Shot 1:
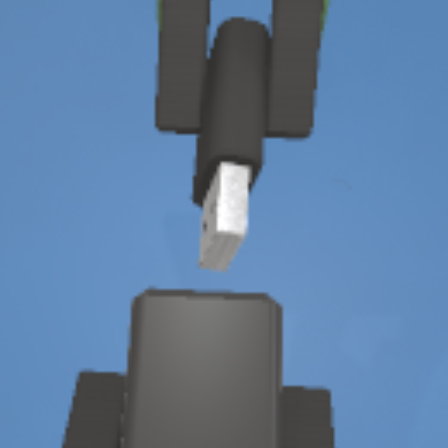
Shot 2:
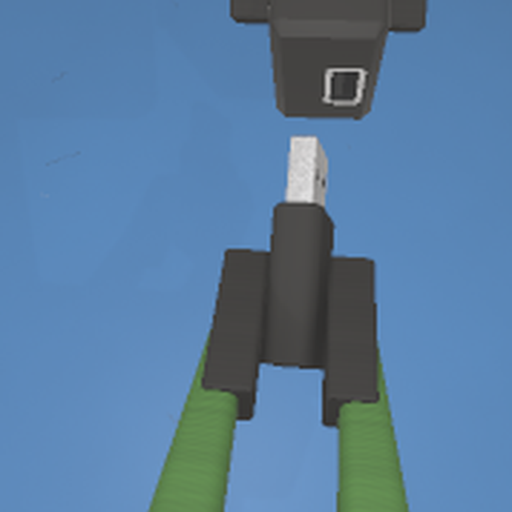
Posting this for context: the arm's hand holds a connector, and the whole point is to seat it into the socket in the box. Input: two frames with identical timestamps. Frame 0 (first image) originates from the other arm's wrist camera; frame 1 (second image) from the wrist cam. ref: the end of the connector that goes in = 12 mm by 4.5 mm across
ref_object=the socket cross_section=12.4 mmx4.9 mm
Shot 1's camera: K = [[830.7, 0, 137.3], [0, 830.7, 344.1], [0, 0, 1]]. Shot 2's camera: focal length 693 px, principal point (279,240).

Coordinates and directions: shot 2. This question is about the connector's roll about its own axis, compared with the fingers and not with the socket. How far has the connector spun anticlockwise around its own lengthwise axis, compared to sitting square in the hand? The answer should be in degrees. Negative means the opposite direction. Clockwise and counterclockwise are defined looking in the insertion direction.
12
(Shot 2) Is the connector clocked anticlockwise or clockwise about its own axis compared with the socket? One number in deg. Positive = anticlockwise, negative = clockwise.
11
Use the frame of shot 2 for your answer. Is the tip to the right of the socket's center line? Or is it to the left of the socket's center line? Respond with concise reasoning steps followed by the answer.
Tip at (310,148), socket at (344,87)
Gap along the axis ≈ 13.3 mm
Pushed straight in, it lands at (313,78)
Its miss has a component of 31.3 px to the left
Scale that way ≈ 5.54 px/mm
Offset = 31.3 / 5.54 = 5.6 mm
Answer: left
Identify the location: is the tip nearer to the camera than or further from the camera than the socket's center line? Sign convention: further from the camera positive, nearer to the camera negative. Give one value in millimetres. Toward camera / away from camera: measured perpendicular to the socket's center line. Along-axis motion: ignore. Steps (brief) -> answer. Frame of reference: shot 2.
Shot 2: tip at (310,148), socket at (344,87)
Shot 1: tip at (221,252), socket at (178,340)
Let g be the gap along the axis, d the offset away from shot 2's camera, and s the offset to the right in shot 2
s ≈ -5.7 mm
In shot 2 it looks 10.5 mm out along the axis: 0.9 g + 0.44 d + 0.01 s = 10.5
In shot 1 it looks 13.5 mm out along the axis: 0.93 g - 0.38 d = 13.5
Solving: g = 13.2 mm, d = -3.1 mm
Answer: -3.1
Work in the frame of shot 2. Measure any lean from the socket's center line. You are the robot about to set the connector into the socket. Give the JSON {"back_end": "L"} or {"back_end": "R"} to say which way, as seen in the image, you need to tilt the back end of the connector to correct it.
{"back_end": "R"}
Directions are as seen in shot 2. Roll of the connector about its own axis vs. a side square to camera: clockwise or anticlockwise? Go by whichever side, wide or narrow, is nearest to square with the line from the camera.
anticlockwise
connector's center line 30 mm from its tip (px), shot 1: (232,93)
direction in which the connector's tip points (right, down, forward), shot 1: [-0.10, 0.92, -0.38]
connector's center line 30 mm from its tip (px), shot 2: (297,318)
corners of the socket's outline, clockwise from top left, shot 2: (332,70), (360,71), (355,101), (329,101)
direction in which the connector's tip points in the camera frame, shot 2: [0.08, -0.98, 0.21]
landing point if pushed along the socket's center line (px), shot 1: (218,334)
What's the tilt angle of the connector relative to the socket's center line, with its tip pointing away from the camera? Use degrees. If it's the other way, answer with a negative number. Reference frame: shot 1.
-1
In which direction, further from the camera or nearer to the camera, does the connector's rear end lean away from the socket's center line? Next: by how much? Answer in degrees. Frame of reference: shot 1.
further, 1°
